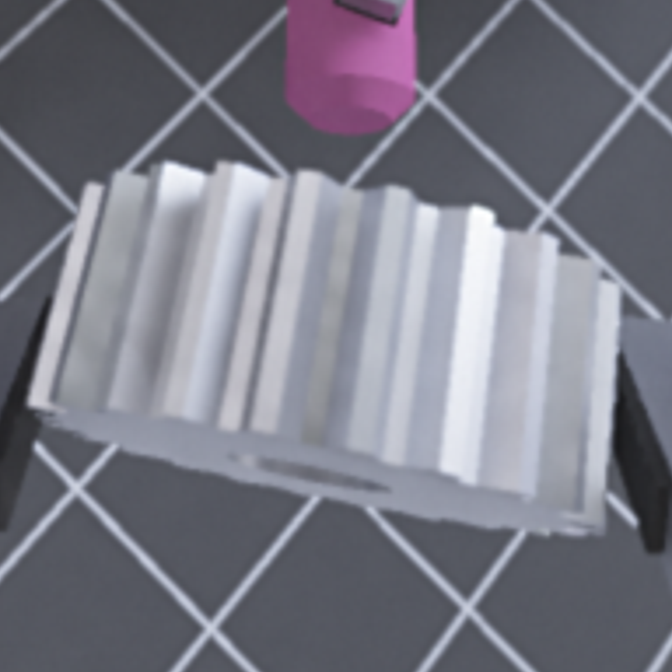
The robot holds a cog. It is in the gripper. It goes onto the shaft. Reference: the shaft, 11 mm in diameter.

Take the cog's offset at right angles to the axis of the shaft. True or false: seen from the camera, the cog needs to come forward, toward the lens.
False
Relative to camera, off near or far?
Near
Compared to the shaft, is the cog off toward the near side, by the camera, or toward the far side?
Toward the near side, 4 mm.
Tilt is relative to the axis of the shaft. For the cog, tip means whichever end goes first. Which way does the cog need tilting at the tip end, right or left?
Left
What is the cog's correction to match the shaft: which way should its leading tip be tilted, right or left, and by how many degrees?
Left, 9 degrees
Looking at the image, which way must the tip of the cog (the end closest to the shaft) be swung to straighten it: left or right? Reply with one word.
left
